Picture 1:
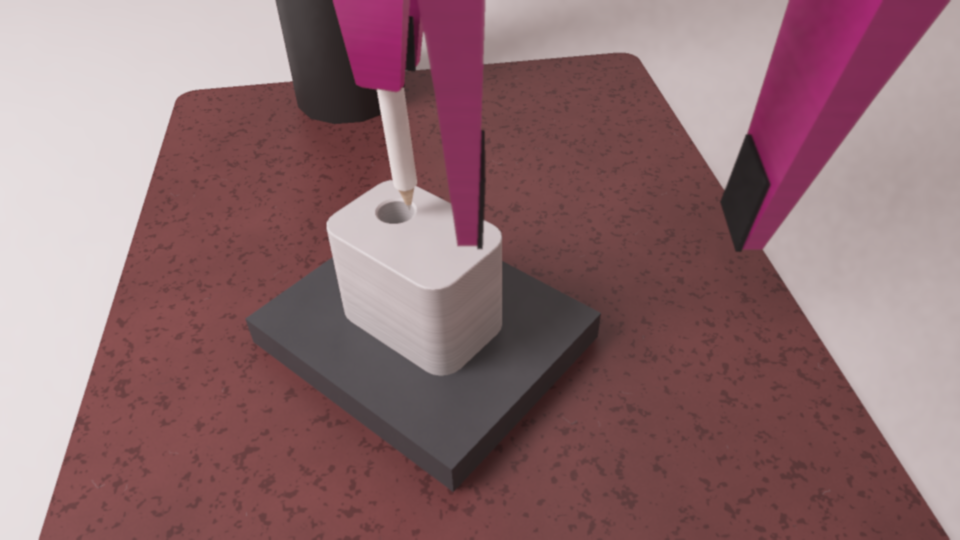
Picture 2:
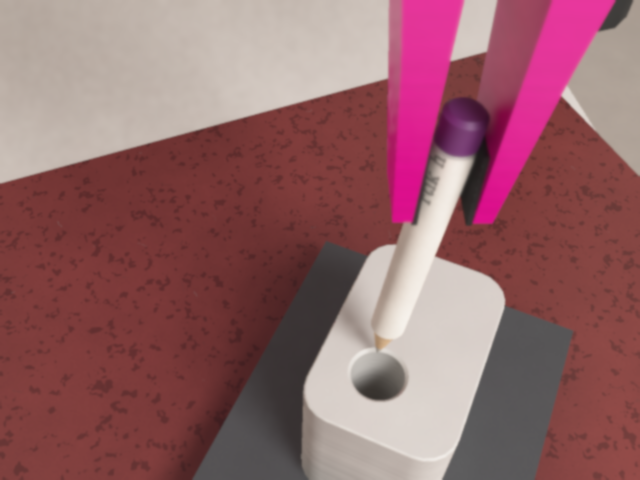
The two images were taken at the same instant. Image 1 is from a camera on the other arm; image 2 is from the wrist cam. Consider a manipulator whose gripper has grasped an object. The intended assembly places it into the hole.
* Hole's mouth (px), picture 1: (395, 210)
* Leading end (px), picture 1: (409, 209)
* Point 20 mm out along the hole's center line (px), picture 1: (390, 170)
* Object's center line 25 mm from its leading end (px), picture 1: (402, 161)
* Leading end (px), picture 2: (377, 351)
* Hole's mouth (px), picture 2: (378, 374)
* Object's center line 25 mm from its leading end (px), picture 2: (396, 301)
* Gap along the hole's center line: 1.8 mm
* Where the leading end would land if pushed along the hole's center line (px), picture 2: (377, 354)
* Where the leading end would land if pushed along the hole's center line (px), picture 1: (410, 213)

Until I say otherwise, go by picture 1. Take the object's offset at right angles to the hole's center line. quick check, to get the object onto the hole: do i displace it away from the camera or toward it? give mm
away from the camera, 2.5 mm

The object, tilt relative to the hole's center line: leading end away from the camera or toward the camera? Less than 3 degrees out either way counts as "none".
Away

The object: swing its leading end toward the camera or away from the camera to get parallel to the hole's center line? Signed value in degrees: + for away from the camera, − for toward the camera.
-5

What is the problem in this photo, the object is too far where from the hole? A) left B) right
B

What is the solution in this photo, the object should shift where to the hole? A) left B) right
A

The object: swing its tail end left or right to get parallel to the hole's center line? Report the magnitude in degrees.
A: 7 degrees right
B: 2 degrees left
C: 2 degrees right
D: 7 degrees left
C

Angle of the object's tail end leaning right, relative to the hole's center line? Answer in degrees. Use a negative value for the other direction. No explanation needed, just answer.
-2
